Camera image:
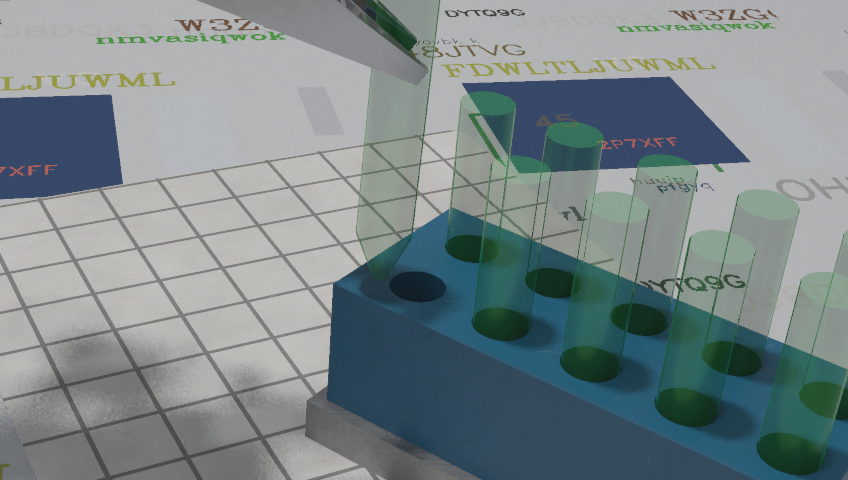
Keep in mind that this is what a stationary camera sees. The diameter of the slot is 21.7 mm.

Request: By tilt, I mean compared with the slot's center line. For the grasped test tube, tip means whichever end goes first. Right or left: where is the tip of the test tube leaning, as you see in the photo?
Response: left
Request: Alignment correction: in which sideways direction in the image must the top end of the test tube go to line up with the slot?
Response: Left
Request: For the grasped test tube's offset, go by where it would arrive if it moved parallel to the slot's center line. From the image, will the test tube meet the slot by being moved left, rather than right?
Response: No
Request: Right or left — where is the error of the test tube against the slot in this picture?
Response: Left
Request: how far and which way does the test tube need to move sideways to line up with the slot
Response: 14.6 mm right
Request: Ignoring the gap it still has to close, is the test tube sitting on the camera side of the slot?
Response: Yes
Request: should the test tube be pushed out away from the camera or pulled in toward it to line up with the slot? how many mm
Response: pushed out away from the camera, 2.3 mm
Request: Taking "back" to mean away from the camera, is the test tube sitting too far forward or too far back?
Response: too far forward
